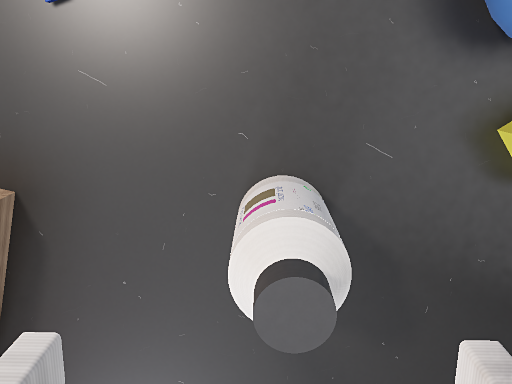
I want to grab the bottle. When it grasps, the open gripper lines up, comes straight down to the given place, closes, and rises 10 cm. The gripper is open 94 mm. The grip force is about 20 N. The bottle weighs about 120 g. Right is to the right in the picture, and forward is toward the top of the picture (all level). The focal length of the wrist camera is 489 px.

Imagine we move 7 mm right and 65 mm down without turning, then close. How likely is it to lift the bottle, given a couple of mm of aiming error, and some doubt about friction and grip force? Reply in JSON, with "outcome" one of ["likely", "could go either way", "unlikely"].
{"outcome": "could go either way"}
